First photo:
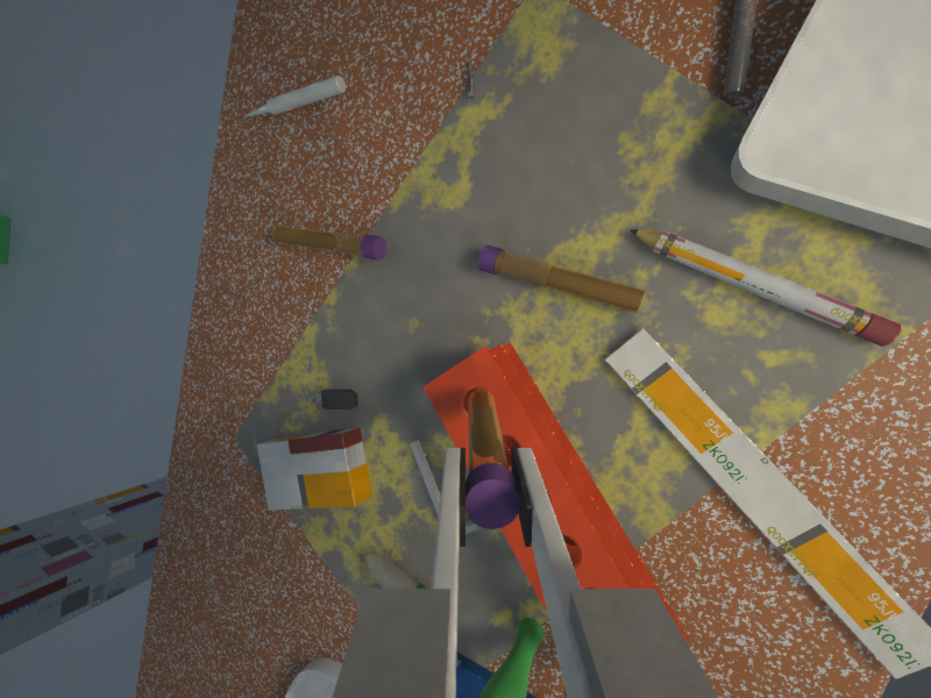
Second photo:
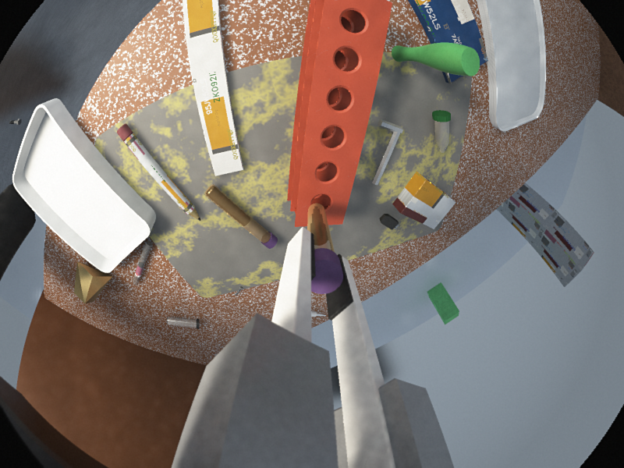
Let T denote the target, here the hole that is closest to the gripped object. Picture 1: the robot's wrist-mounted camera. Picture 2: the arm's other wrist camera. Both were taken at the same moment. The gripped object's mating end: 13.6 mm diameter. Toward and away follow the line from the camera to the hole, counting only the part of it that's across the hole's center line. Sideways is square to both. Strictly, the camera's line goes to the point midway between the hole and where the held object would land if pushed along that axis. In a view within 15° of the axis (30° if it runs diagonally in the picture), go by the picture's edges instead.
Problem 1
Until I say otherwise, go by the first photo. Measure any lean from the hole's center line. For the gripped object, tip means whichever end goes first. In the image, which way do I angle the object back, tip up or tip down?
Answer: Tip down
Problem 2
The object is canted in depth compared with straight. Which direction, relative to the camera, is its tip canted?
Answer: Away from the camera
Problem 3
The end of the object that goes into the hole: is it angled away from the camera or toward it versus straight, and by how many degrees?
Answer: Away from the camera, 18°
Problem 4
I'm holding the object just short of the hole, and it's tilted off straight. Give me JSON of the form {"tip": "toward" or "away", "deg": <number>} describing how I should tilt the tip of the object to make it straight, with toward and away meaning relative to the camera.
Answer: {"tip": "toward", "deg": 18}
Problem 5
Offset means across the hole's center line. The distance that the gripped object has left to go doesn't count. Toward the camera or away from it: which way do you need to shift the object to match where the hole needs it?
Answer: Away
